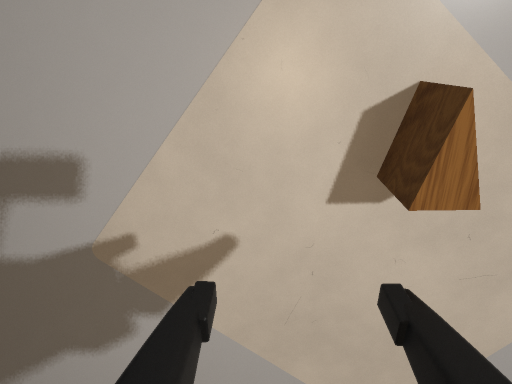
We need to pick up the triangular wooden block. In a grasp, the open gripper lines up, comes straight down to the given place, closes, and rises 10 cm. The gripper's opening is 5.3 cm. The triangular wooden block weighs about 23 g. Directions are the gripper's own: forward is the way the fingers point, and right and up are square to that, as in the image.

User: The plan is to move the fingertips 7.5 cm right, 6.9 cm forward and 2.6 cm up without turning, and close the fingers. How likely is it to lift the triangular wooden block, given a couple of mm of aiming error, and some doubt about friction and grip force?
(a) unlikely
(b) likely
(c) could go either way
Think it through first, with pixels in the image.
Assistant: Open fingertips: [384, 156] and [494, 155]
Their height above the table: 2.4 cm
Way in: clear.
The fingers overlap it by 2.1 cm from their tips.
Width at the pads: 2.2 cm
Once gripped, the pads press on it about 15° from head-on.
Weight: about 23 g
Center of mass: [428, 158], 0.2 cm horizontally from the middle of where it's gripped
The pads can hold that.
Answer: b

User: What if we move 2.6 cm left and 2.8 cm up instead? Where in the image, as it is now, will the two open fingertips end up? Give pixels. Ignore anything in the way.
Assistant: [122, 216] and [300, 217]

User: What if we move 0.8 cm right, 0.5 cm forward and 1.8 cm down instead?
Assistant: [243, 321] and [388, 324]
